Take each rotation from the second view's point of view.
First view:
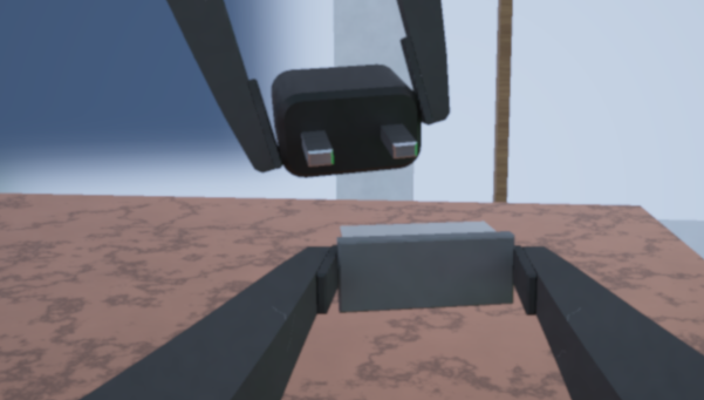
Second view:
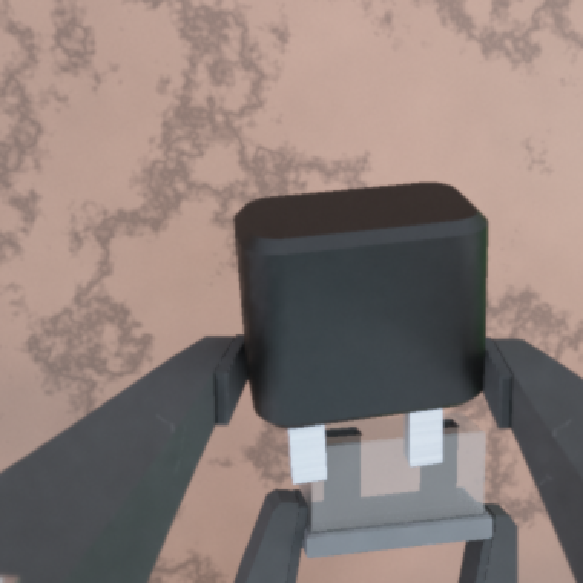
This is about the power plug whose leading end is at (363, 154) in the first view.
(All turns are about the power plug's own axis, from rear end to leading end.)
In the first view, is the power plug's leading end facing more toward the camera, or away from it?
Toward
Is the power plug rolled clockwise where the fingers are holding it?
No
